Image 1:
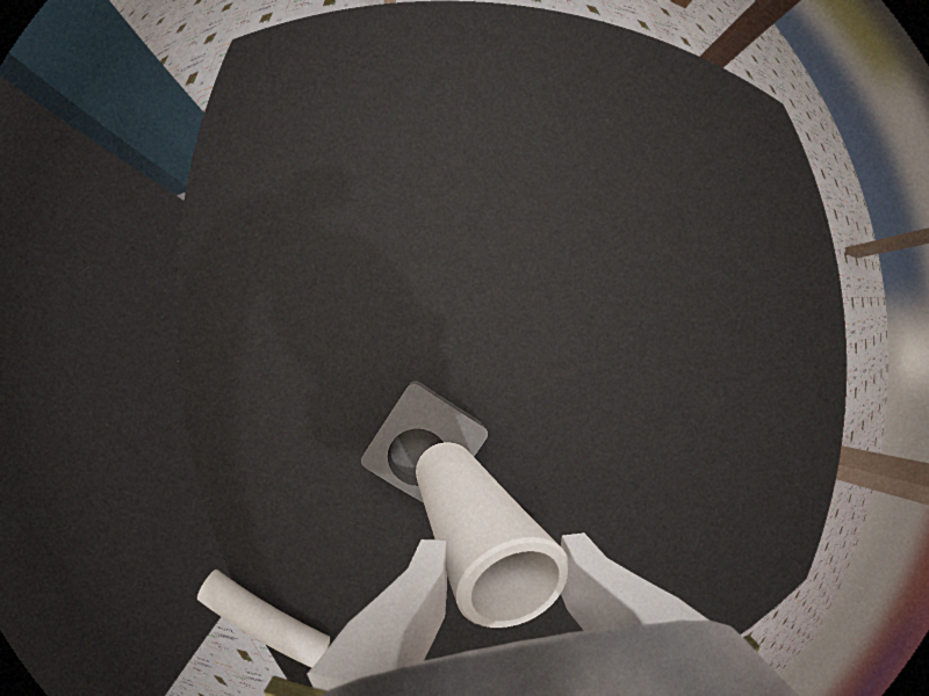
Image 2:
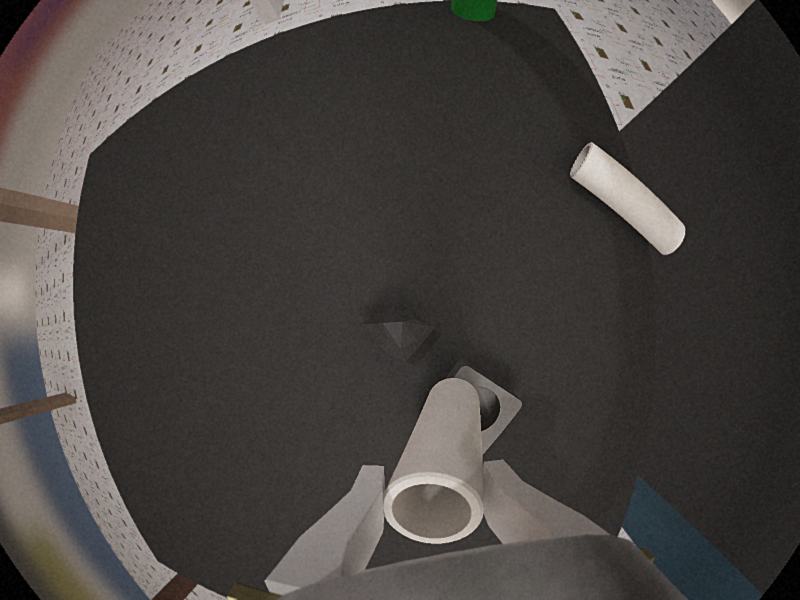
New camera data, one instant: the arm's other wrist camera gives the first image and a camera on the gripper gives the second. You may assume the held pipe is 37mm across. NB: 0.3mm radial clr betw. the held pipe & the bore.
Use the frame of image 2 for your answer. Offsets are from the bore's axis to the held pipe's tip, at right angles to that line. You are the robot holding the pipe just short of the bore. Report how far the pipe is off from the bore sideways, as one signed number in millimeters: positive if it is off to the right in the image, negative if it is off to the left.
-14 mm

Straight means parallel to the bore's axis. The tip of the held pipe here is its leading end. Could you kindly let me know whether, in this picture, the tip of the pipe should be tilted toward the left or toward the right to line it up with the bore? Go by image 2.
The tip should be tilted toward the left.

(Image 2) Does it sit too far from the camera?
No.
